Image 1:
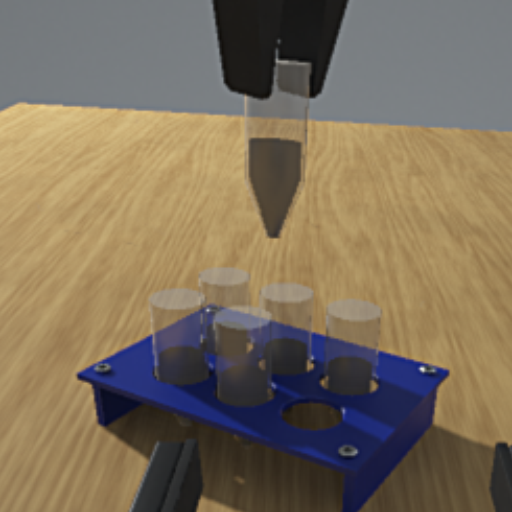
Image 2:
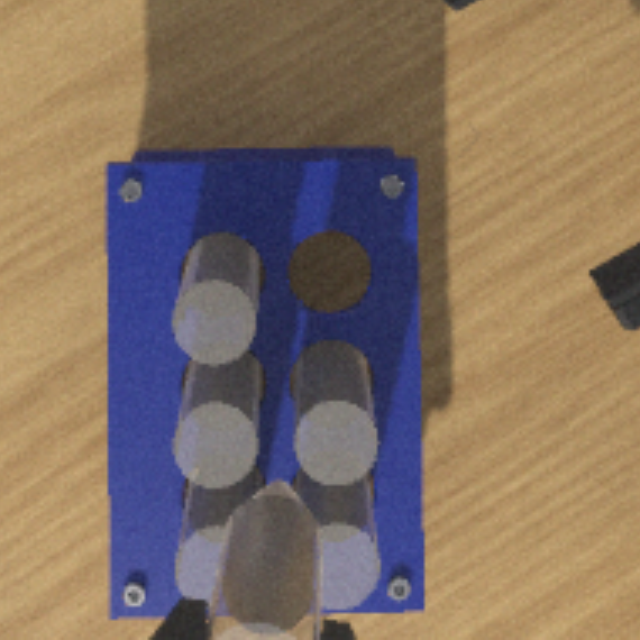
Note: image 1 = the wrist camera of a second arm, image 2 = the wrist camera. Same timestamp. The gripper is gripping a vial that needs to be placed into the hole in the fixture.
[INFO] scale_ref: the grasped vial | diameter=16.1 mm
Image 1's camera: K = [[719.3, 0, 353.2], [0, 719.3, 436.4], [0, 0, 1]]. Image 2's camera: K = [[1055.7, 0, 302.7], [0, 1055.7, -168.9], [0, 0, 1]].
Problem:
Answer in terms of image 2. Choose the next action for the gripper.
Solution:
Tilt the vial's back end 3° right, pivoting on its tip. Move the vial 11.1 mm right and 19.9 mm toward the camera. Then slide it straight in.
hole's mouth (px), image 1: [312, 412]
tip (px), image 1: [273, 236]
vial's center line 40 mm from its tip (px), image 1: [277, 73]
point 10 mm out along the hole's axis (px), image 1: [313, 381]
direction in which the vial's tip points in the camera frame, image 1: [-0.08, 0.87, 0.49]
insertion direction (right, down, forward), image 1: [-0.06, 0.84, 0.54]
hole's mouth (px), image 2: [329, 273]
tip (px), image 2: [279, 491]
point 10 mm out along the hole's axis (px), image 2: [331, 292]
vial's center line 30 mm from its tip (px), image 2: [264, 615]
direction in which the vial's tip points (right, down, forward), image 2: [0.05, 0.03, 1.00]
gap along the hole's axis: 44.4 mm
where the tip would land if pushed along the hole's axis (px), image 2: [281, 370]
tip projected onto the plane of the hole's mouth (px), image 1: [273, 379]

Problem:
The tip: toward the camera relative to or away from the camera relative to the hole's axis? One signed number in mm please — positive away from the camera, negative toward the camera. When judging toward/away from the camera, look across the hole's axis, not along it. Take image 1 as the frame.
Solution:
19.5

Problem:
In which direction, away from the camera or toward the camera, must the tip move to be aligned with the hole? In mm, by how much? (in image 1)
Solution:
toward, 19.5 mm
